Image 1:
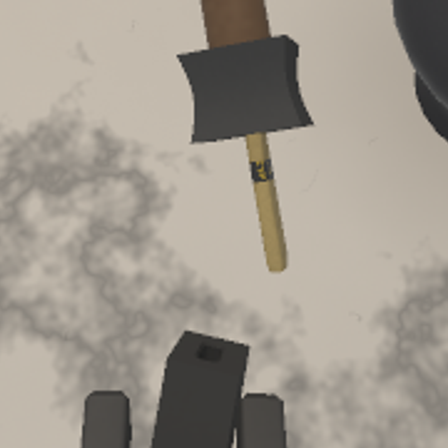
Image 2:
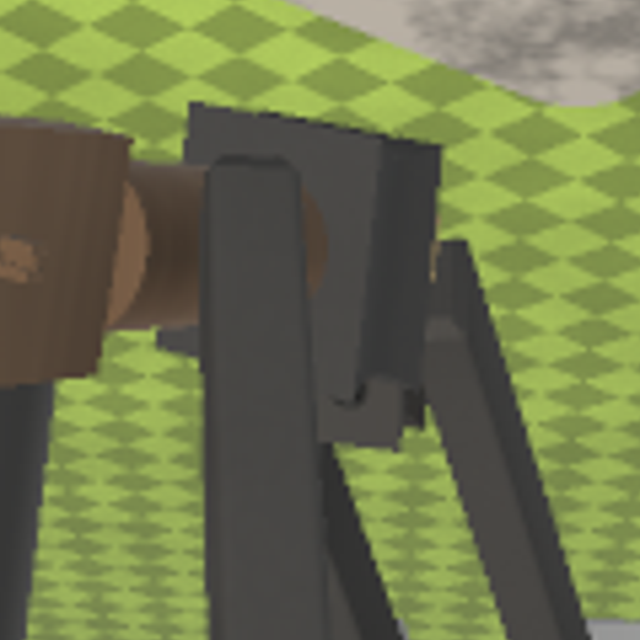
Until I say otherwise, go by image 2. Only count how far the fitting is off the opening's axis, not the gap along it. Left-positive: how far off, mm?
-7 mm
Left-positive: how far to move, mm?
7 mm
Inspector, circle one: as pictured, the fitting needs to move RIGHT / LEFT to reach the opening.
Left
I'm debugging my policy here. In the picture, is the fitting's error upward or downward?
Upward
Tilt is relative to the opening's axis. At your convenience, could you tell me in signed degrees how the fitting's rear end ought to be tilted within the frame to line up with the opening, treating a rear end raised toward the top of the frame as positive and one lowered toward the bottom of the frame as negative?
-4°
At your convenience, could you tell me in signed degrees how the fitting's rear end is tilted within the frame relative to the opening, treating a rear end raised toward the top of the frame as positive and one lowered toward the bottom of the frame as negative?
+4°
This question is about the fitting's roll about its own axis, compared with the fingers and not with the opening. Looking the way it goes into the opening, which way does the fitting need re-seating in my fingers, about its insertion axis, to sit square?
Counterclockwise
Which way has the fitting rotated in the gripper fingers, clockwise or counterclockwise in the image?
Clockwise
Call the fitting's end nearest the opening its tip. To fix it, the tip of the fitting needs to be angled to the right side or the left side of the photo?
It needs to be angled to the left side.
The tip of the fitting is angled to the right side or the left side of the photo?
It is angled to the right side.
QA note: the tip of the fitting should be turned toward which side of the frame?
Left
